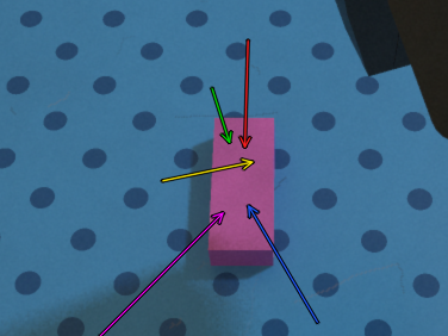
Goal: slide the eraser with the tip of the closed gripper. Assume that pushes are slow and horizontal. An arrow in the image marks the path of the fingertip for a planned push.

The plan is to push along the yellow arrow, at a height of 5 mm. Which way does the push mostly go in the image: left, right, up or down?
right

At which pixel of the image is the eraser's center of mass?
(243, 189)

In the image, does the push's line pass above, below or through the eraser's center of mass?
Above it

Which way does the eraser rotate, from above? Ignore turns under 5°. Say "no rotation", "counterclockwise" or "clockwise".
clockwise
